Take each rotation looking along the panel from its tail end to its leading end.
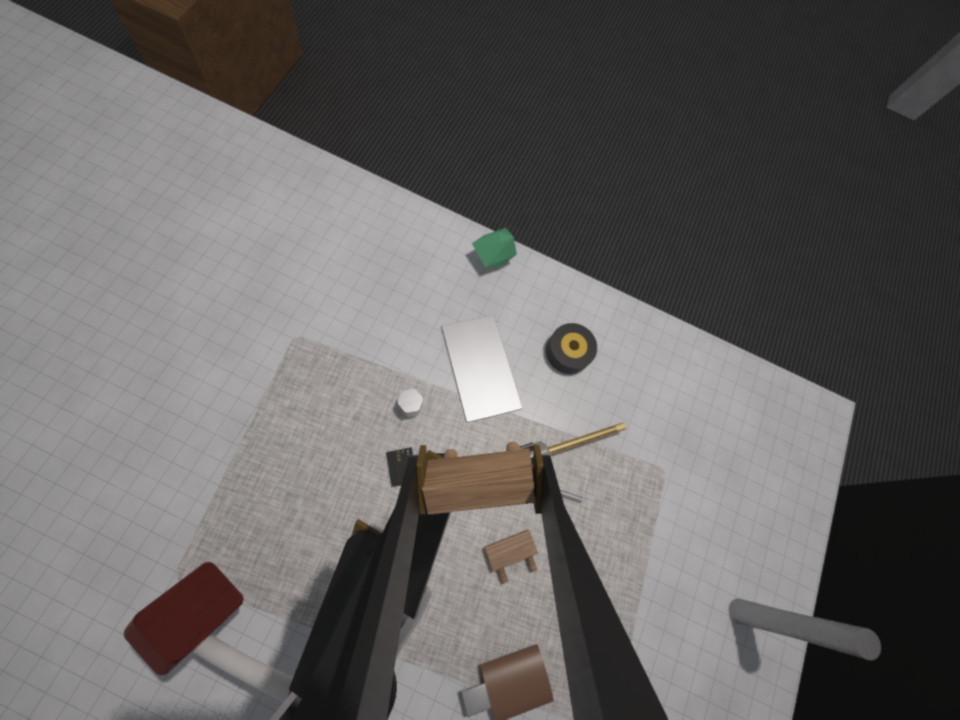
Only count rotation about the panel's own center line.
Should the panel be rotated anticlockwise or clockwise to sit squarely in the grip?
clockwise

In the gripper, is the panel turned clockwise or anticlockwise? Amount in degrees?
anticlockwise, 8.8 degrees
